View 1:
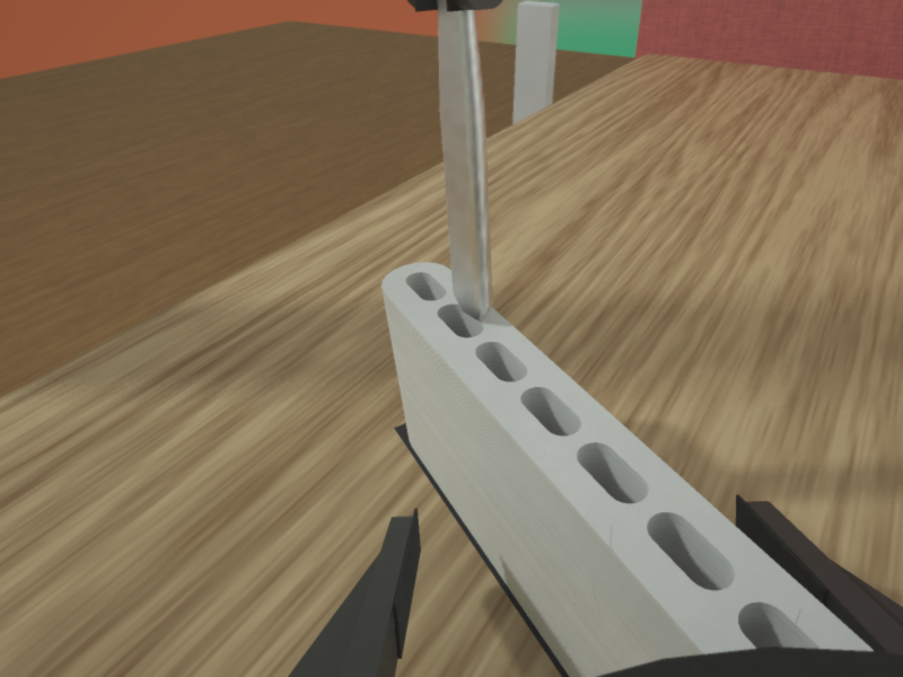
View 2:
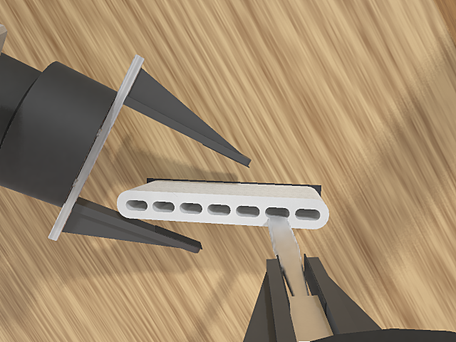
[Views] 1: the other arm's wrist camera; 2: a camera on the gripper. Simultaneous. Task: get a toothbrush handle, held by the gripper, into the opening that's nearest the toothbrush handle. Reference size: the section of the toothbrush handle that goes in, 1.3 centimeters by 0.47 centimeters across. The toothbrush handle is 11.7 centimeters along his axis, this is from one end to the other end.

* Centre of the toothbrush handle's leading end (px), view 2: (276, 219)
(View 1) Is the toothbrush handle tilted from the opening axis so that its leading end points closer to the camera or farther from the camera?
Closer
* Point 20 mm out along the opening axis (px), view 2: (277, 220)
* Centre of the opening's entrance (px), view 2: (277, 213)
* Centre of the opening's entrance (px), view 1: (459, 320)
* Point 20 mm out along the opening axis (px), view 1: (452, 244)
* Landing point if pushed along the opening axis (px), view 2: (276, 218)
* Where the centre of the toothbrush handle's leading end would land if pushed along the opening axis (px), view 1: (473, 315)
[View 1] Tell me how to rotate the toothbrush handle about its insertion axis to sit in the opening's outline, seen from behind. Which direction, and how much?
Clockwise, 5.0 degrees
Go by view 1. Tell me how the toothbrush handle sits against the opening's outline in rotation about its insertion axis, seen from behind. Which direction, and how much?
Counterclockwise, 5.0 degrees
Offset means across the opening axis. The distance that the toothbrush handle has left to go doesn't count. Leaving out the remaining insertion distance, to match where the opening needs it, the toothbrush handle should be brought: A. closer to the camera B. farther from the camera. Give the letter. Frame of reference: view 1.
A
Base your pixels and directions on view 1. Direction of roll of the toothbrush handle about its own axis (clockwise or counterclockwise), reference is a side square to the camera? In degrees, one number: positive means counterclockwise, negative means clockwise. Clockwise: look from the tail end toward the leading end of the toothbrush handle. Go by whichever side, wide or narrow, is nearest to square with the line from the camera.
32.2
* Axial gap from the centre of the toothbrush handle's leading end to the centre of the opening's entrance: 0.6 mm
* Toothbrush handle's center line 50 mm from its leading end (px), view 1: (460, 89)
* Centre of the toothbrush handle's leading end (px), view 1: (473, 313)
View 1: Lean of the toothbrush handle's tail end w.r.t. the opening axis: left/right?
Right
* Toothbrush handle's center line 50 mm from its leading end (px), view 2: (287, 252)
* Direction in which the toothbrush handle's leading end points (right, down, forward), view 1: [0.07, 0.88, 0.48]
